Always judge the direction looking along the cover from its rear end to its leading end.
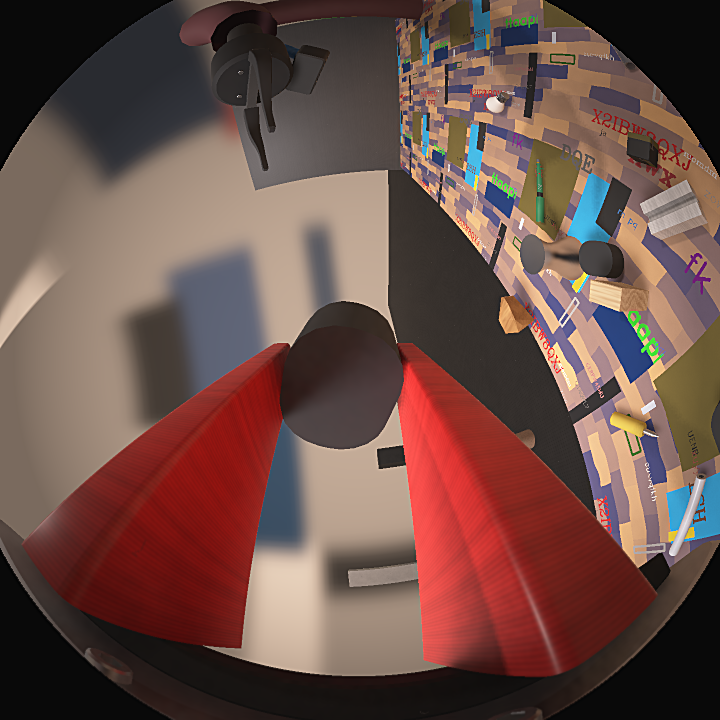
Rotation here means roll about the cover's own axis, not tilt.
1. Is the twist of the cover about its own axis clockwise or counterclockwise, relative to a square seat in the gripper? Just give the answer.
clockwise
